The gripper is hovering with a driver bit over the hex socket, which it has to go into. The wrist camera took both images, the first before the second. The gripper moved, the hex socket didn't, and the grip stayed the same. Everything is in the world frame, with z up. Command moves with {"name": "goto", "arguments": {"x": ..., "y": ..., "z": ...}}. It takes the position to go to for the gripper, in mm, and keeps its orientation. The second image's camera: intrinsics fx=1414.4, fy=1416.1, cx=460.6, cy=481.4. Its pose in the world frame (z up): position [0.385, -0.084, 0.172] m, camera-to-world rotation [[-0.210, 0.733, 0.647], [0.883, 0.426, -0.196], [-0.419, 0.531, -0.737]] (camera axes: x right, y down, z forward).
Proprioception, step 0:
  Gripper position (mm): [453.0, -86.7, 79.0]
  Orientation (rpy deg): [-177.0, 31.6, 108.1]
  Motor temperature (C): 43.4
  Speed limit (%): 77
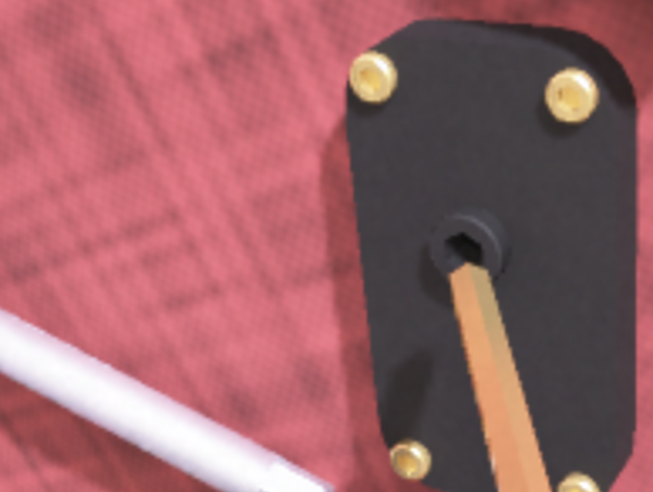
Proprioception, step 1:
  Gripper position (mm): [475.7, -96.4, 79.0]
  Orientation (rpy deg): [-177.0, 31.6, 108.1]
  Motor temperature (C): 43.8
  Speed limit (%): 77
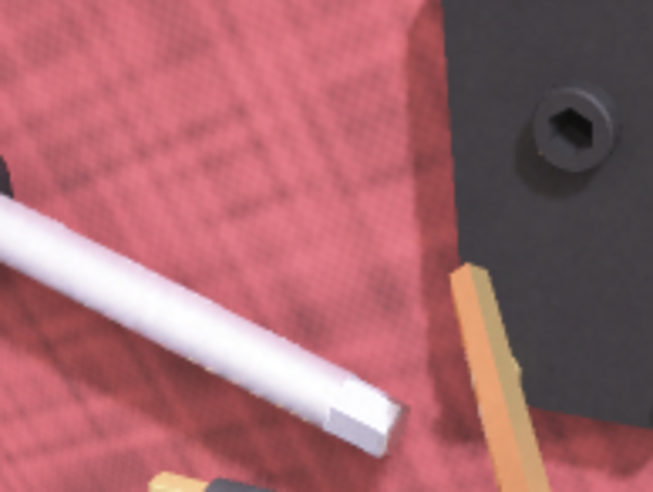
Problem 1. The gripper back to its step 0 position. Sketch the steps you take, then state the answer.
Now at [475.7, -96.4, 79.0]
Move by [-22.7, 9.7, 0.0]
x: 475.7 - 22.7 = 453.0
y: -96.4 + 9.7 = -86.7
z: 79.0 + 0.0 = 79.0
Final answer: {"name": "goto", "arguments": {"x": 453.0, "y": -86.7, "z": 79.0}}

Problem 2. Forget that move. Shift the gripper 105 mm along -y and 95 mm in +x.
{"name": "goto", "arguments": {"x": 570.7, "y": -201.4, "z": 79.0}}
